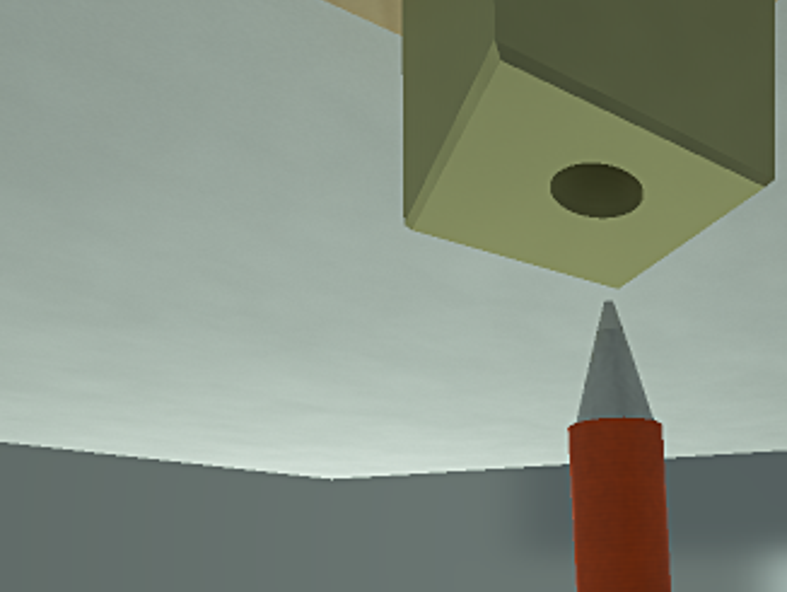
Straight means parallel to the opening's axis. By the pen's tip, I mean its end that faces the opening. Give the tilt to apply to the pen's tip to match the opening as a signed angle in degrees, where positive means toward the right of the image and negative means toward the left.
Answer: +3°

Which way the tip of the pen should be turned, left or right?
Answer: It should be turned to the right.

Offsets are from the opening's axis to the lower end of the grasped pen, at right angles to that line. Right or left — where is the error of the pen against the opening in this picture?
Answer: Right

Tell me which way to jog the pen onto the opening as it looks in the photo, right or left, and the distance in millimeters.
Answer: Left, 1.2 millimeters

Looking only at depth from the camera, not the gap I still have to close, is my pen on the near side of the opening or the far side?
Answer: It's on the near side.

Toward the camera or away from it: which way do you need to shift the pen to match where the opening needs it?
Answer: Away

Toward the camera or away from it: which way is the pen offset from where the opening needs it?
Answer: Toward
